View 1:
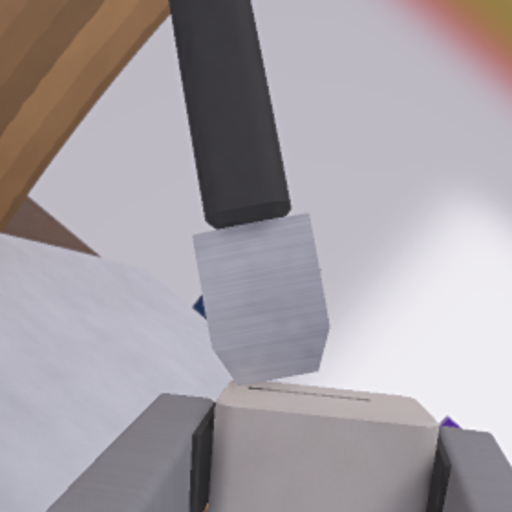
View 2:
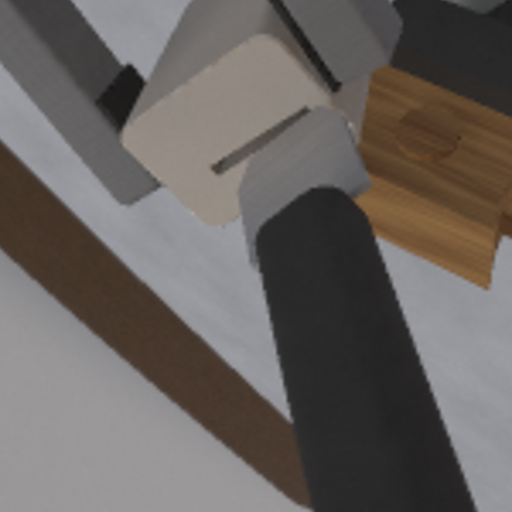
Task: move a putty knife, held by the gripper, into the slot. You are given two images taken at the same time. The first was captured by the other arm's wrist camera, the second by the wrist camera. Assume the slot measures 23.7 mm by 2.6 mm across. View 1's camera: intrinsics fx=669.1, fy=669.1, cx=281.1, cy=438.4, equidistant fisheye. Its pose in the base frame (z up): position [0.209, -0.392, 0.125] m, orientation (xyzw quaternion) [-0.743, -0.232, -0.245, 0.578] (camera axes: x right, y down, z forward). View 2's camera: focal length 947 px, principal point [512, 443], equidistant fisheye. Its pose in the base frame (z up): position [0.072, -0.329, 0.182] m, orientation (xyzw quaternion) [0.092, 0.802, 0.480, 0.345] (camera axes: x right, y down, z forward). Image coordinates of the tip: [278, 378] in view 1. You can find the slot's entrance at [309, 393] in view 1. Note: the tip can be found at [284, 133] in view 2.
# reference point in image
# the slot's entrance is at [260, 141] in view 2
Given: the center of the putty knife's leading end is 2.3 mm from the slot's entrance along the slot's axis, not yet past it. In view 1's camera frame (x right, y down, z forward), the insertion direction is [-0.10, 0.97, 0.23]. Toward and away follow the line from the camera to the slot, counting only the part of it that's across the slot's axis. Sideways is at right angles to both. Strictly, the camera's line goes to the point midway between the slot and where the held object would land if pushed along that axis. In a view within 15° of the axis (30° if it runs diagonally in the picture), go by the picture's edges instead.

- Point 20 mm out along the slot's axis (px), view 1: [319, 289]
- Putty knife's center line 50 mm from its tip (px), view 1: [233, 130]
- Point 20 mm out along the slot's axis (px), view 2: [241, 209]
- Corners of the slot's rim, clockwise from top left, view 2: [209, 167], [306, 105], [315, 115], [218, 176]
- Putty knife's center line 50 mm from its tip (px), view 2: [332, 306]
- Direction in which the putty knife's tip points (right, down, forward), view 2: [-0.31, -0.72, 0.61]
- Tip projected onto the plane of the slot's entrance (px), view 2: [286, 126]
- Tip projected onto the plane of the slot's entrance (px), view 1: [277, 390]
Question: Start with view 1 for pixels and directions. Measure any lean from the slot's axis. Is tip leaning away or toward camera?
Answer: toward
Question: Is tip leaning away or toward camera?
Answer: toward
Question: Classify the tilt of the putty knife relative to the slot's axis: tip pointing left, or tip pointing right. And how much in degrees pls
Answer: Right, 16 degrees
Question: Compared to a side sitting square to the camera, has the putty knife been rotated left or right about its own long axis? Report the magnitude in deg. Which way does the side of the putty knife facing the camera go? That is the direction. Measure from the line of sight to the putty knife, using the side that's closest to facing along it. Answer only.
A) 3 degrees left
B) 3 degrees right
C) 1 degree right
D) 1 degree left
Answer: A
